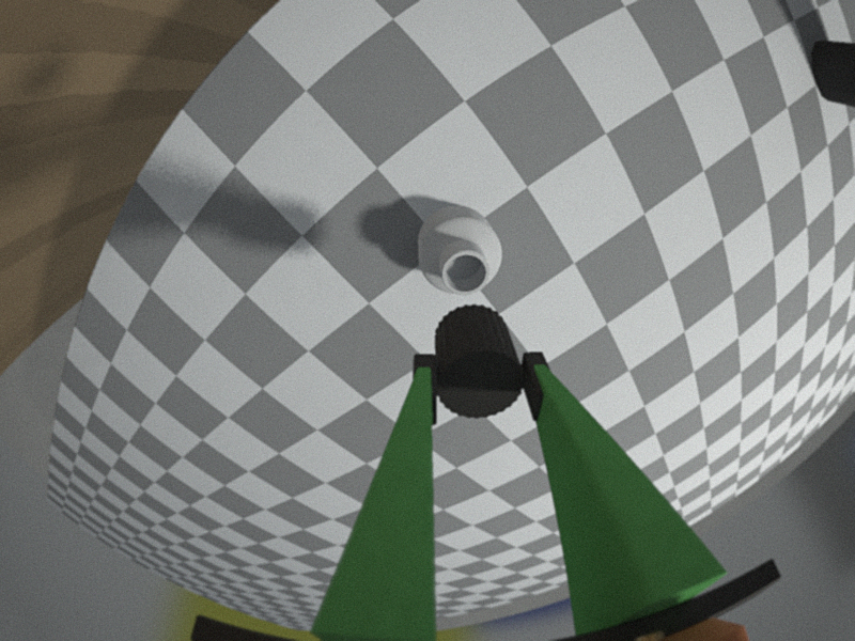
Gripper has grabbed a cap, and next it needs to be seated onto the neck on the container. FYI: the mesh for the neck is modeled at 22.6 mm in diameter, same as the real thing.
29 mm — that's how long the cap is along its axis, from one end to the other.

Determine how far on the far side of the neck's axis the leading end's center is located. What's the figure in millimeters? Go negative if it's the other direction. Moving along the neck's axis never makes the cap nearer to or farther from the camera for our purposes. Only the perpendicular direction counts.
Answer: +6.8

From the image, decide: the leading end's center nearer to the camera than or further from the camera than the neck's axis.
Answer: Further

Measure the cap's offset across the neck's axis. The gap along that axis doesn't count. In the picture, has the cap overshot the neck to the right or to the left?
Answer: It has overshot to the left.

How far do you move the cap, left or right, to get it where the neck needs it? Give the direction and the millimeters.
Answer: 4.8 mm right
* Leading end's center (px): (471, 336)
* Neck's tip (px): (466, 273)
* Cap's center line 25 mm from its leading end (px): (479, 379)
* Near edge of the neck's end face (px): (460, 252)
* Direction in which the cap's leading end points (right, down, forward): [0.00, -0.50, 0.86]
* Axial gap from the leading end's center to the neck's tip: 39.2 mm
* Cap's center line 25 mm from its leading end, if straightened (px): (481, 380)
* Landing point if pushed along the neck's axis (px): (459, 289)
